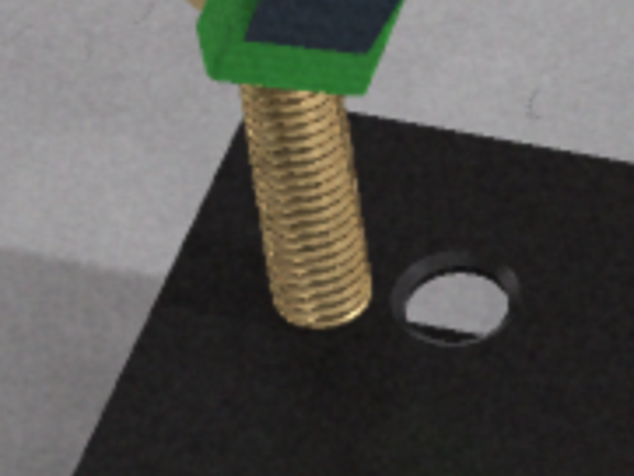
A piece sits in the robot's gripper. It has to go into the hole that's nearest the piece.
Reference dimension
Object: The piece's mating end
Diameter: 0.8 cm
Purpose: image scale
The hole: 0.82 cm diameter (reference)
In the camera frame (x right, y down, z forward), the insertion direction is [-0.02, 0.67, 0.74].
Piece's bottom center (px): [323, 297]
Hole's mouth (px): [455, 297]
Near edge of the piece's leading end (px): [326, 329]
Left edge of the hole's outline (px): [404, 303]
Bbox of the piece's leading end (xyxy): [274, 264, 371, 330]
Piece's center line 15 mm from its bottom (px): [301, 157]
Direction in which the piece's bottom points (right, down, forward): [0.01, 0.72, 0.69]
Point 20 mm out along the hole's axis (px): [435, 122]
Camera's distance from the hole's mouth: 54.1 cm
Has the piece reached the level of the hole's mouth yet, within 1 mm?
Yes
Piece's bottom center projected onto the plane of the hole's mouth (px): [323, 301]
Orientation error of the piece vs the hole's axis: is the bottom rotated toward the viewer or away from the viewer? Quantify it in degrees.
4.4° toward
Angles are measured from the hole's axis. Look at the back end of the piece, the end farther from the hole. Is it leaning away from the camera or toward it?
Away
